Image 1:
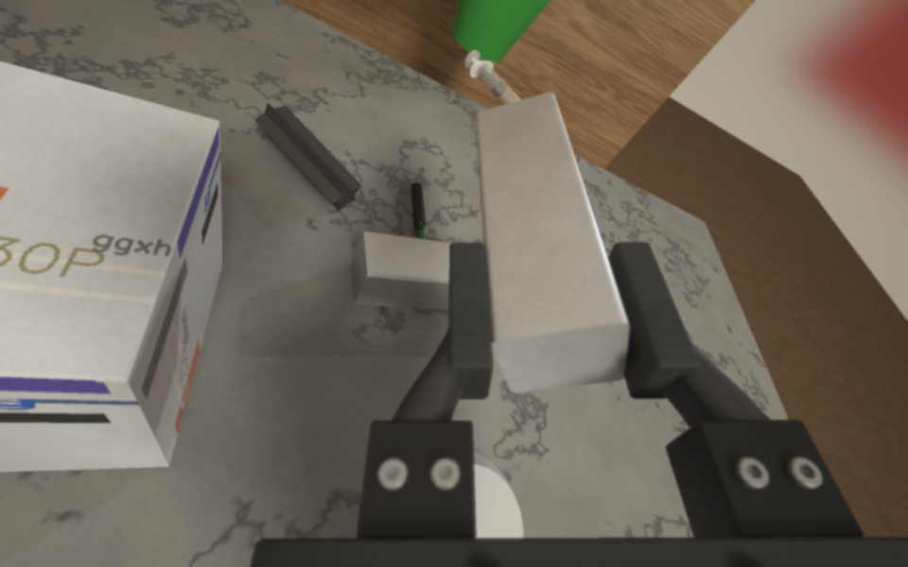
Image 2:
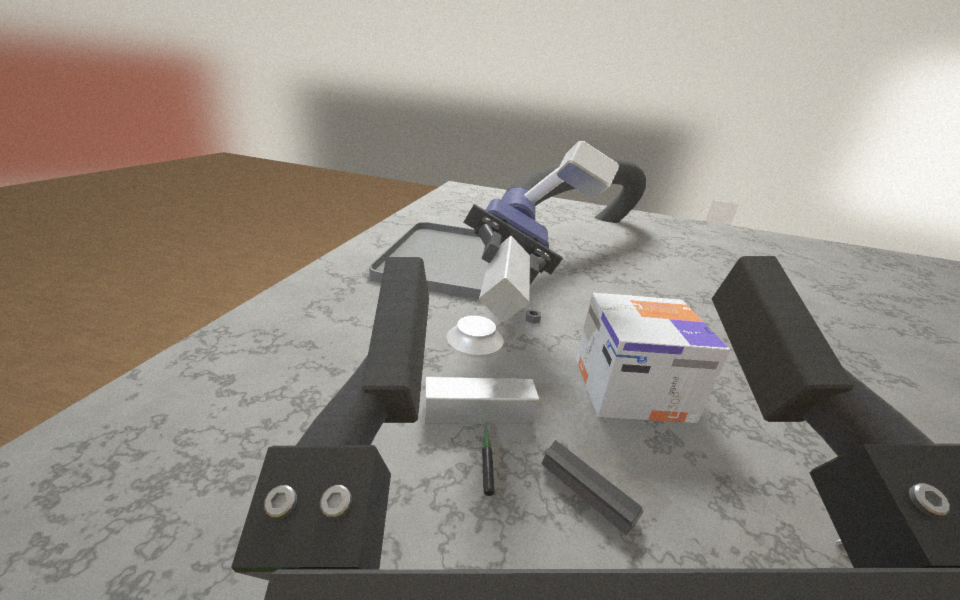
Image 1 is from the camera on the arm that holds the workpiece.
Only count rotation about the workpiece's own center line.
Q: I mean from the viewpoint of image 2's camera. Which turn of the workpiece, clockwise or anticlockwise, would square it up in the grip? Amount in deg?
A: 16 degrees anticlockwise
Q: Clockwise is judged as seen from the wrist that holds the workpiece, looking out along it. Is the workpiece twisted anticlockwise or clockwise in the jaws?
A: Anticlockwise
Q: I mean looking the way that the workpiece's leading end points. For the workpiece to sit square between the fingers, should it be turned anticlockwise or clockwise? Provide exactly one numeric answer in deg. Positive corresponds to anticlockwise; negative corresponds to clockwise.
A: -16
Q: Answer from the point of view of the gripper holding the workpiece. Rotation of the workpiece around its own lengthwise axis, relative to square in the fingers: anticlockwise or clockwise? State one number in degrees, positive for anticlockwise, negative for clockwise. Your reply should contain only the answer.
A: 16
